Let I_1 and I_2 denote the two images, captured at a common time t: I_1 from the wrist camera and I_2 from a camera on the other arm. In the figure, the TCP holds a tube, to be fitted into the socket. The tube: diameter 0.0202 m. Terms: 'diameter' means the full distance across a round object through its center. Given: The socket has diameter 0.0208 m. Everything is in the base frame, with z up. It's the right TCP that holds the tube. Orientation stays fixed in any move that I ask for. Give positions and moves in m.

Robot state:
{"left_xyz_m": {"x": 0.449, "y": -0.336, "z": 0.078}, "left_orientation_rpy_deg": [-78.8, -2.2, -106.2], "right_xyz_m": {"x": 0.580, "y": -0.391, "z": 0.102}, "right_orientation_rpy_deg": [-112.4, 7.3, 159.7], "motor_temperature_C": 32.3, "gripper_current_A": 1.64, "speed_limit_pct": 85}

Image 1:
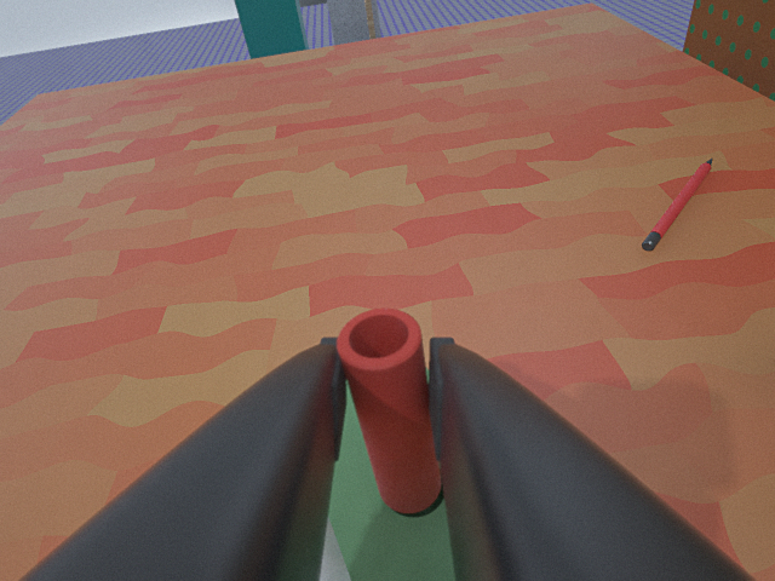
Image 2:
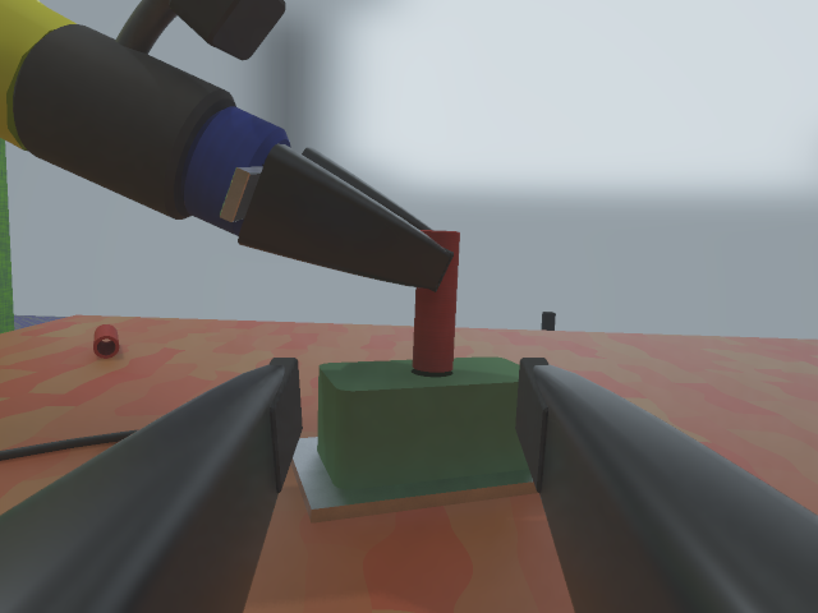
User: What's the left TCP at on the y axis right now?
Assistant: -0.336
